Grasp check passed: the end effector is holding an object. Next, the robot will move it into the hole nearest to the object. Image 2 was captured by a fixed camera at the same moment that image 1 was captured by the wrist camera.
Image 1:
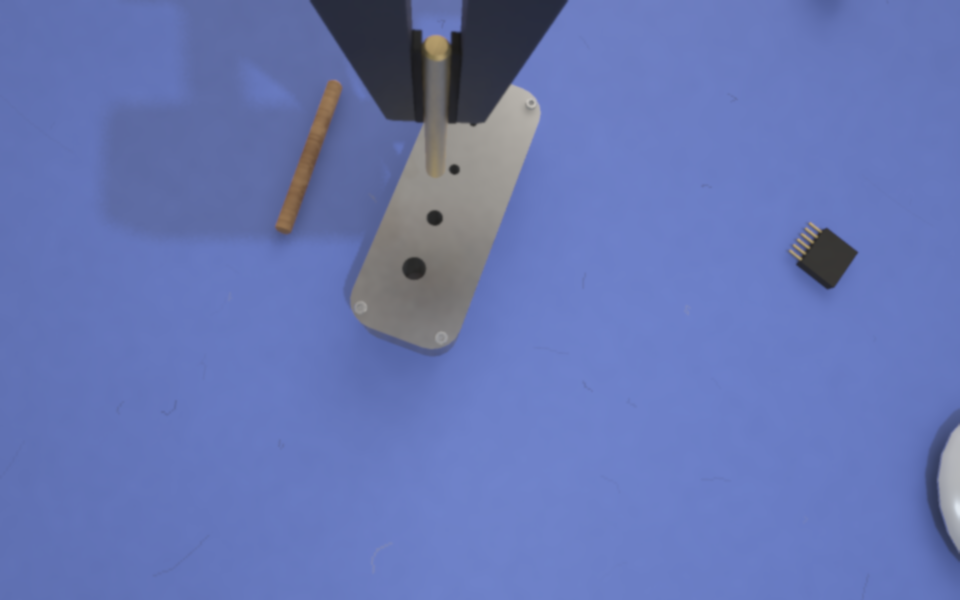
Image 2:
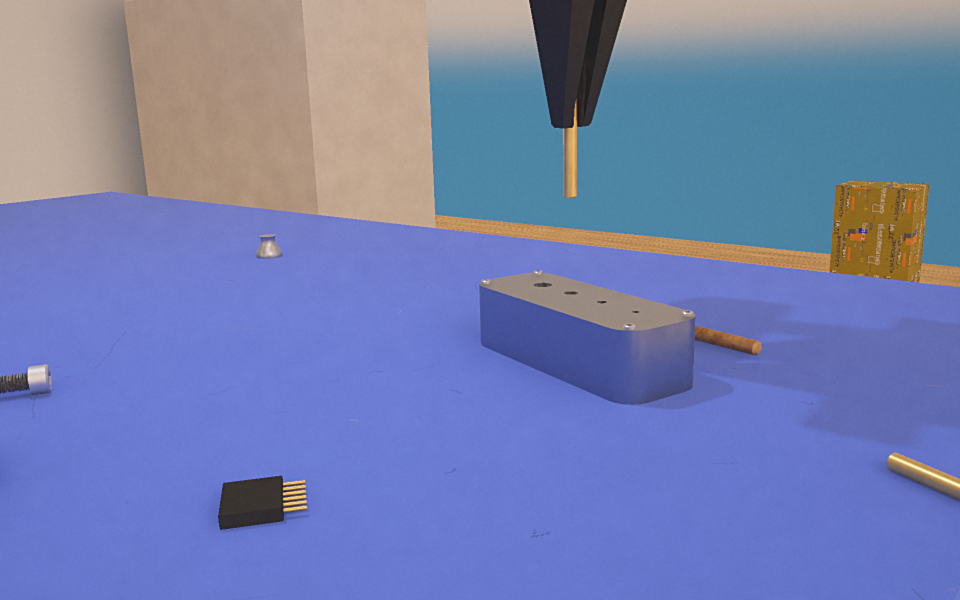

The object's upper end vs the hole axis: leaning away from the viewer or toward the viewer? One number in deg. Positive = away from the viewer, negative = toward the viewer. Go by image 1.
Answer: 0
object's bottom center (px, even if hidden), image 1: (435, 169)
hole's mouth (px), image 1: (434, 217)
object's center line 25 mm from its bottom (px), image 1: (435, 129)
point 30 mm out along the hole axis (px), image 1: (434, 187)
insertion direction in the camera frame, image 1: [-0.08, 0.19, 0.98]
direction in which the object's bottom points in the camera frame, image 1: [-0.08, 0.19, 0.98]
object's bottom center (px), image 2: (570, 197)
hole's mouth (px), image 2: (571, 293)
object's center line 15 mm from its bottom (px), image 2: (570, 163)
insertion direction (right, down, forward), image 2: [0.03, 0.97, 0.24]
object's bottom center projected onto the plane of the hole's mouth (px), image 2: (570, 293)
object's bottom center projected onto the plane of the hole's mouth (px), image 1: (435, 218)
